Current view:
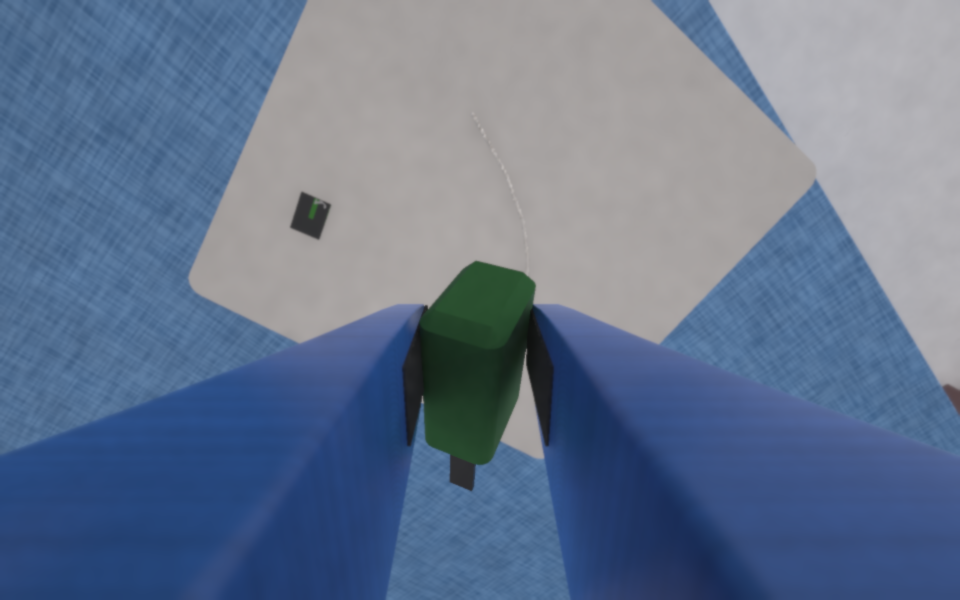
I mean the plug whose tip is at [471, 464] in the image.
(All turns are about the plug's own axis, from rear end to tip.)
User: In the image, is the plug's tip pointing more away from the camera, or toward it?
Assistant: away

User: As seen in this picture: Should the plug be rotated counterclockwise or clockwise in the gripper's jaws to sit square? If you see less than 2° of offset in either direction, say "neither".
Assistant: counterclockwise

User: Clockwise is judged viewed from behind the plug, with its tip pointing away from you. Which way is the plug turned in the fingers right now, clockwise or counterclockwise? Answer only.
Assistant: clockwise

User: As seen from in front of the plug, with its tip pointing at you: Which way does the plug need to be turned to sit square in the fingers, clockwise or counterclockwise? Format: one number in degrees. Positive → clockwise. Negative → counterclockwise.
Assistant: +22

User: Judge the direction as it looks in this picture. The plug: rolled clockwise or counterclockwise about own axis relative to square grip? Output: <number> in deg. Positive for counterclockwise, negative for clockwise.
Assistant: -22
